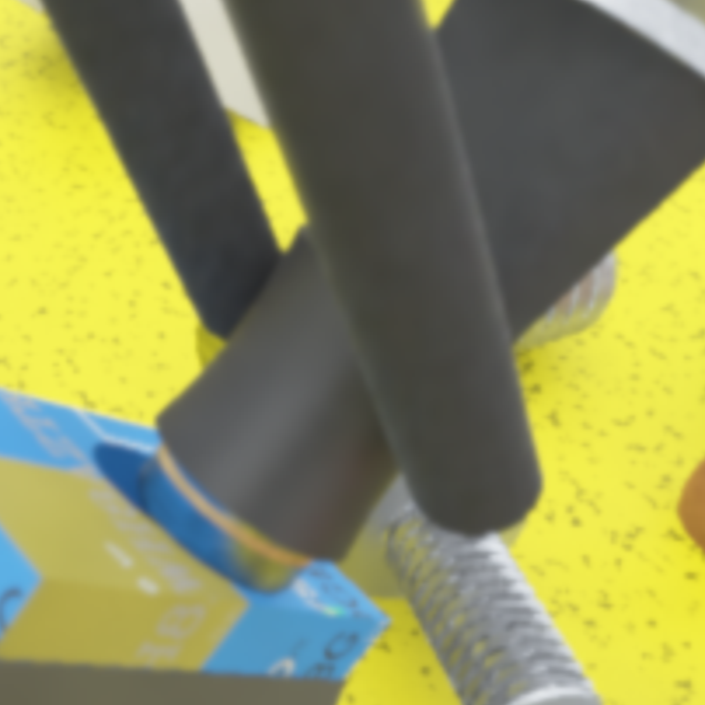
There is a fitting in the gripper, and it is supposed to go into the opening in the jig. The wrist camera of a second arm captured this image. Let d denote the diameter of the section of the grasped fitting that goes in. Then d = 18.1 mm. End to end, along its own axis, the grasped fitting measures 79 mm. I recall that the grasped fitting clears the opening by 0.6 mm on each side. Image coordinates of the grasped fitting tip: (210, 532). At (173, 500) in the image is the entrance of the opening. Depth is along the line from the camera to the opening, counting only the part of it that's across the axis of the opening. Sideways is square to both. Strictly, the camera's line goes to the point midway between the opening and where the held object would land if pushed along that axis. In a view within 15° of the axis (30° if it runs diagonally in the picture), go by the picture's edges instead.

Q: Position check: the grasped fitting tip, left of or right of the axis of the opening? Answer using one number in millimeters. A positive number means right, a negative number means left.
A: 4.7
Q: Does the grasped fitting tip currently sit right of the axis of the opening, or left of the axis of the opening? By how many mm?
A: Right, 4.7 mm
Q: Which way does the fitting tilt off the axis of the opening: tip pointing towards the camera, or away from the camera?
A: Away
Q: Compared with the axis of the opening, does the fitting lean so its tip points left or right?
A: Left
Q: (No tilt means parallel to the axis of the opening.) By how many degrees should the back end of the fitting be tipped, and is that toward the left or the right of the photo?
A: 2.3°, toward the left.
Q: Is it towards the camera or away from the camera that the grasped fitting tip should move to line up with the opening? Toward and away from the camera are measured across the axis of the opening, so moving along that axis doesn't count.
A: Away
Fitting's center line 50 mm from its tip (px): (564, 93)
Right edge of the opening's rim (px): (254, 558)
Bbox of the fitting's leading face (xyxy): [137, 473, 283, 595]
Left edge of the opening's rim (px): (95, 444)
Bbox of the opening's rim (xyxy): [92, 442, 255, 564]
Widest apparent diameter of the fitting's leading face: 181 px
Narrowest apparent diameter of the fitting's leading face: 58 px
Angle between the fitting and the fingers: 61.8°
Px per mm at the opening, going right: 10.1
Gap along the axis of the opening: 0.6 mm
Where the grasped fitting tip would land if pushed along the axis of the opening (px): (207, 537)
